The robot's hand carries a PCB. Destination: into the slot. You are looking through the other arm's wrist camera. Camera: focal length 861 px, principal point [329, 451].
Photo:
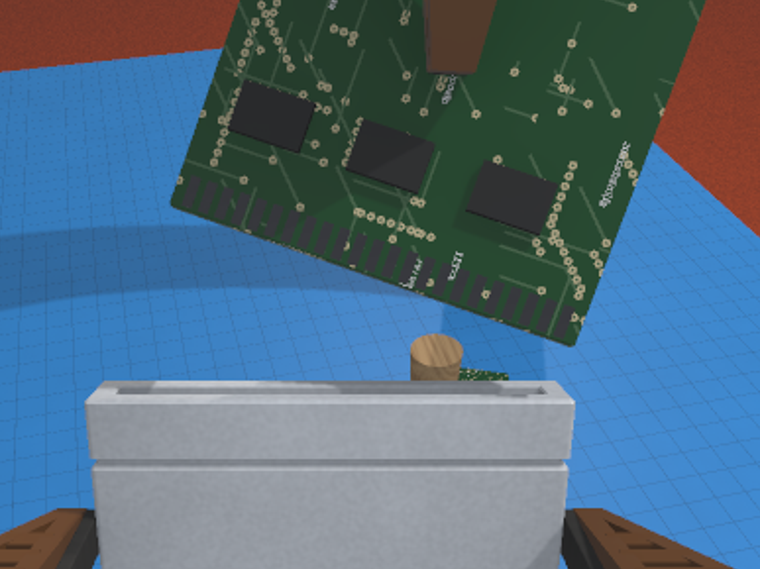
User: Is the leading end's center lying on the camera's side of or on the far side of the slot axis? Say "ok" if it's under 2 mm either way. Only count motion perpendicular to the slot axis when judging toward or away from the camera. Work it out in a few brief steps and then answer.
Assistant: Leading end at [367, 275], slot at [329, 389]
Gap along the axis ≈ 13.1 mm
Pushed straight in, it lands at [366, 388]
Its miss has a component of 0.8 px away from the camera
Scale that way ≈ 2.32 px/mm
Offset = 0.8 / 2.32 = 0.3 mm
So: ok
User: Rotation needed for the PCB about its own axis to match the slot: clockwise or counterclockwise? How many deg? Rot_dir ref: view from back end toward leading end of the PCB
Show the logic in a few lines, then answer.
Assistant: Across its leading end, its midline runs from [174, 207] to [568, 346]
Matched to the slot, that would run from [167, 200] to [560, 348]
So it's rolled about 9° clockwise
So: Counterclockwise, 9°
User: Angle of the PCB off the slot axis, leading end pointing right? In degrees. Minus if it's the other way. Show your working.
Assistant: Leading end at [367, 275]
20 mm back along its center line: [430, 104]
If it were straight, that would be at [370, 81]
The difference has a component of 62.7 px right
At about 9.33 px/mm, that's 62.7 / 9.33 = 6.7 mm
Its back end leans asin(6.7 / 20) = 20° that way, so its leading end points left
So: -20
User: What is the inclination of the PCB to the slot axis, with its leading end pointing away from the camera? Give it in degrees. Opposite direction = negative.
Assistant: -17
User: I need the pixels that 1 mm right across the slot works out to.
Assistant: 8.6
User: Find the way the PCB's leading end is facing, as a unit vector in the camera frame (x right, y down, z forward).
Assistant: [-0.34, 0.94, 0.06]
